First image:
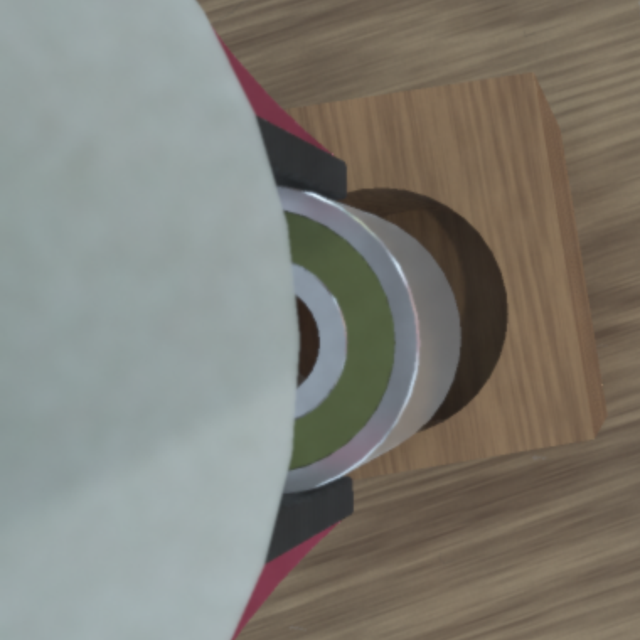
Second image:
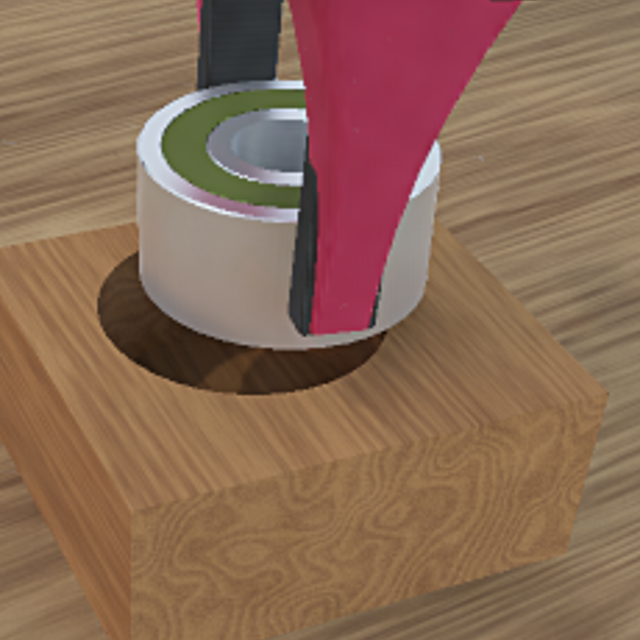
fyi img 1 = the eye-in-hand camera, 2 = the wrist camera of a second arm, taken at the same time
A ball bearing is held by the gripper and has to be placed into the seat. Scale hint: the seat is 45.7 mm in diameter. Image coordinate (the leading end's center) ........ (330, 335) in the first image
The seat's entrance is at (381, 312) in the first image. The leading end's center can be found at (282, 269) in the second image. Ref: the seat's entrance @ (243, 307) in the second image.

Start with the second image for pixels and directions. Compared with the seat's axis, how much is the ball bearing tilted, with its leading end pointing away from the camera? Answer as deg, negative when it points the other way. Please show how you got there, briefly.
Leading end at (282, 269)
20 mm back along its center line: (289, 150)
If it were straight, that would be at (292, 152)
The difference has a component of 1.7 px further from the camera
At about 3.29 px/mm, that's 1.7 / 3.29 = 0.5 mm
Its tail end leans asin(0.5 / 20) = 1° that way, so its leading end points nearer to the camera
So: -1
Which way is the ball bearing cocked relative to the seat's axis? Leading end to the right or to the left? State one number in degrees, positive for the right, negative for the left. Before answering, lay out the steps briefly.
Leading end at (282, 269)
20 mm back along its center line: (289, 150)
If it were straight, that would be at (292, 152)
The difference has a component of 3.6 px to the left
At about 6.72 px/mm, that's 3.6 / 6.72 = 0.5 mm
Its tail end leans asin(0.5 / 20) = 1° that way, so its leading end points to the right
So: 1
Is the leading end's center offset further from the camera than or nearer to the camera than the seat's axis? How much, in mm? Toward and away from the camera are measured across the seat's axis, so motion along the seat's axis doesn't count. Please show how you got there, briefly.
The second image: leading end at (282, 269), seat at (243, 307)
The first image: leading end at (330, 335), seat at (381, 312)
Let g be the gap along the axis, d the offset away from the second image's camera, and s the offset to the right in the second image
s ≈ 5.8 mm
In the second image it looks 6.3 mm out along the axis: 0.84 g + 0.55 d - 0.01 s = 6.3
In the first image it looks 4.7 mm across the axis (down is positive): 0.97 d - 0.24 s = 4.7
Solving: g = 3.5 mm, d = 6.3 mm
So: 6.3 mm further
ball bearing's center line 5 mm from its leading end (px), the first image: (316, 336)
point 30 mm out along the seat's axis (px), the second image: (254, 128)
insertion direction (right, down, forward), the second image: [-0.05, 0.70, 0.71]
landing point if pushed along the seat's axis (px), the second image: (281, 288)
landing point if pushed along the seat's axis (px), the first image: (340, 335)
